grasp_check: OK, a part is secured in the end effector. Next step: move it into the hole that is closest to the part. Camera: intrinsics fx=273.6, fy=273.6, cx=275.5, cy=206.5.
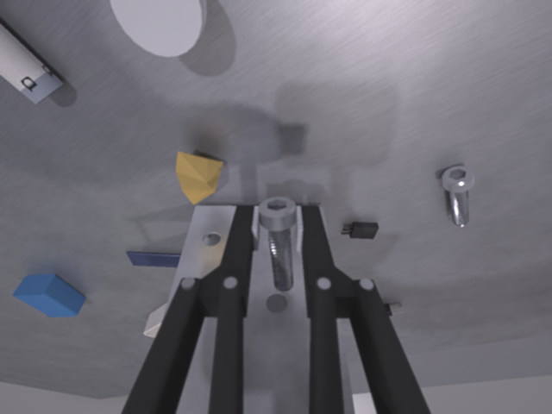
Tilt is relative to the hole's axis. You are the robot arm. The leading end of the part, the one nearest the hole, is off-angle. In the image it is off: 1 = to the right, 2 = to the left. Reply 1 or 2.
1

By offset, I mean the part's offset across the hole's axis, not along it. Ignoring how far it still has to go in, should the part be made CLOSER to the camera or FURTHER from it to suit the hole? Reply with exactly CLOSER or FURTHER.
CLOSER

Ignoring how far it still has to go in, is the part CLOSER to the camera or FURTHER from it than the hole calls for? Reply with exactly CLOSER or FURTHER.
FURTHER

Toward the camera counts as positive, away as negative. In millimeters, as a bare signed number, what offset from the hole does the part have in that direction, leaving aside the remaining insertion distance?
-6.3

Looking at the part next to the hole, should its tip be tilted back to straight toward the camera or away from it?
Its tip should be tilted back away from the camera.

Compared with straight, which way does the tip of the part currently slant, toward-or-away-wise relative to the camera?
Toward the camera

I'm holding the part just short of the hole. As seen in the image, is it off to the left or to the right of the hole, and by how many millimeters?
To the right, 4.1 mm

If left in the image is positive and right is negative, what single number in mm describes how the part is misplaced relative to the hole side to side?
-4.1 mm
